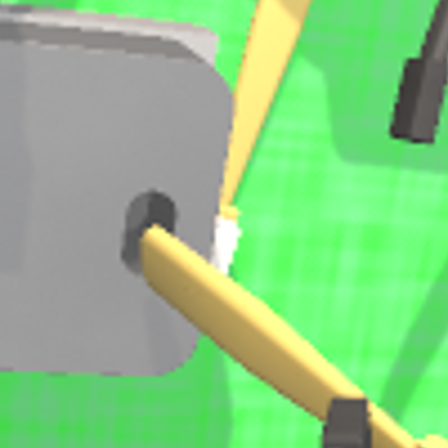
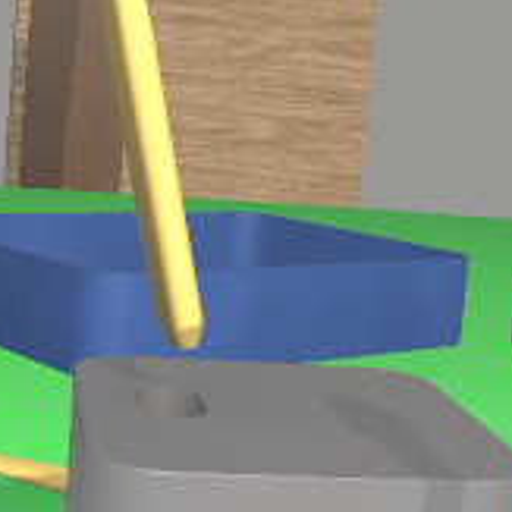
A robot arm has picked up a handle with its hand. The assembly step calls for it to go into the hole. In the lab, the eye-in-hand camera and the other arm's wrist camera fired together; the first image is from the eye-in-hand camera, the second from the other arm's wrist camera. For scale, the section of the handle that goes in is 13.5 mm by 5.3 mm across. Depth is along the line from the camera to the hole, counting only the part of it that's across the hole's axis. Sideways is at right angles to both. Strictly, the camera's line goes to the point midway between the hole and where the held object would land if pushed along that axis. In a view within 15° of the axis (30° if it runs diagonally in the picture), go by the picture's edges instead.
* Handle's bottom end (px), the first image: (148, 251)
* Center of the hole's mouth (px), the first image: (149, 234)
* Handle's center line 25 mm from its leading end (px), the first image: (198, 292)
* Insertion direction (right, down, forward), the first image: [-0.37, -0.41, 0.83]
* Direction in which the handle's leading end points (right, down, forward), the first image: [-0.58, -0.41, 0.70]
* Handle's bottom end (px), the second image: (183, 344)
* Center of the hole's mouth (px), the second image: (170, 402)
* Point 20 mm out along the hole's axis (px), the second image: (179, 279)
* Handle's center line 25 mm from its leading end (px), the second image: (156, 191)
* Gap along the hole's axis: 9 mm
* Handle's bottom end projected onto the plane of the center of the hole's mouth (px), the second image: (179, 400)
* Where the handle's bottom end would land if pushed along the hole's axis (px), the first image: (141, 238)
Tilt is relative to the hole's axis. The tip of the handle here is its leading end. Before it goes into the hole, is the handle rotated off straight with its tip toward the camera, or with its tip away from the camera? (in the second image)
It's rotated with its tip away from the camera.
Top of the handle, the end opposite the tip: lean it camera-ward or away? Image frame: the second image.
Away
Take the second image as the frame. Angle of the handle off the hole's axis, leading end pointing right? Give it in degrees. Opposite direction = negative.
+14
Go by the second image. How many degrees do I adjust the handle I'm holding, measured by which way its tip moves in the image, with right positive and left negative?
-14°
